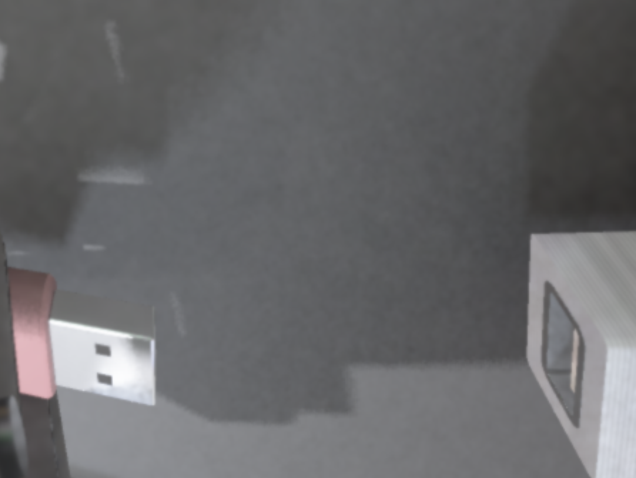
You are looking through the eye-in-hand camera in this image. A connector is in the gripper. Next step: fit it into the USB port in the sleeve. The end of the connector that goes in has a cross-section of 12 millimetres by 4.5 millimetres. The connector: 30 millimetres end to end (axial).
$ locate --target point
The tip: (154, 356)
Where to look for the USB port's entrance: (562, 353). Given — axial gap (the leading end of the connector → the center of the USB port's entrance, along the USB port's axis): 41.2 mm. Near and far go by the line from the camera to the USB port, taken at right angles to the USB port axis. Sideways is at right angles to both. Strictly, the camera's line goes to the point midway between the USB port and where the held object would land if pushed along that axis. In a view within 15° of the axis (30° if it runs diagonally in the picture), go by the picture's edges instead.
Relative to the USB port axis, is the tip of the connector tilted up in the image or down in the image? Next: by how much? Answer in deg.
9° down

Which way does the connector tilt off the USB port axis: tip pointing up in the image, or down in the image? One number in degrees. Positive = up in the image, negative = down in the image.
-9

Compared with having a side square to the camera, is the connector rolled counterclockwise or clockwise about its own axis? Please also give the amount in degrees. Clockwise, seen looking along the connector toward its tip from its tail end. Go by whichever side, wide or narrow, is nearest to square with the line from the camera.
34° counterclockwise

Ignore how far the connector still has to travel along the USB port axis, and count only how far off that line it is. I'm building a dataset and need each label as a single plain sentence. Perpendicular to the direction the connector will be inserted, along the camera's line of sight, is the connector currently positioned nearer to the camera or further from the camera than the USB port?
It is positioned nearer to the camera.

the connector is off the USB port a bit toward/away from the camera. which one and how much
toward, 3.0 mm
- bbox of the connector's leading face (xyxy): [153, 305, 156, 407]
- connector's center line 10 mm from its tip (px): (70, 340)
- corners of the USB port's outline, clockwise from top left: (550, 290), (579, 334), (573, 417), (546, 370)
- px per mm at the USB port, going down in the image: 11.9
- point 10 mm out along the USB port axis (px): (451, 352)
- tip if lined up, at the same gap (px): (156, 347)
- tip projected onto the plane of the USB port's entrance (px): (577, 365)
